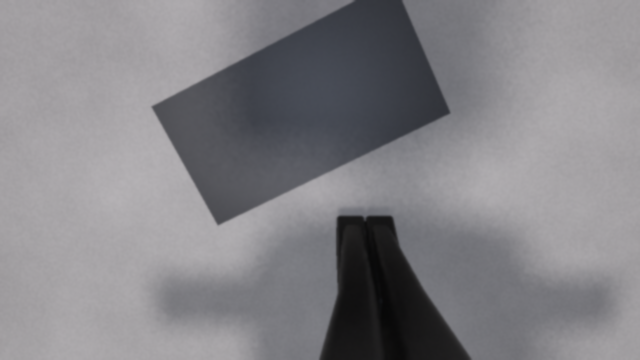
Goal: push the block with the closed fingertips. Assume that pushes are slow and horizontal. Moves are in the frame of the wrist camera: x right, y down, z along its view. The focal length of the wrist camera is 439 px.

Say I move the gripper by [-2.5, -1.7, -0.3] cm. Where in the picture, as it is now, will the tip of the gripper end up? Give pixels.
[260, 160]

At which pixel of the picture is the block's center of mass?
[302, 108]

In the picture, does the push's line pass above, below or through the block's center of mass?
Below it

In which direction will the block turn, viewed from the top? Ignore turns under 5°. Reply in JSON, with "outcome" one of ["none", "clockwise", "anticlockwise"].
{"outcome": "clockwise"}
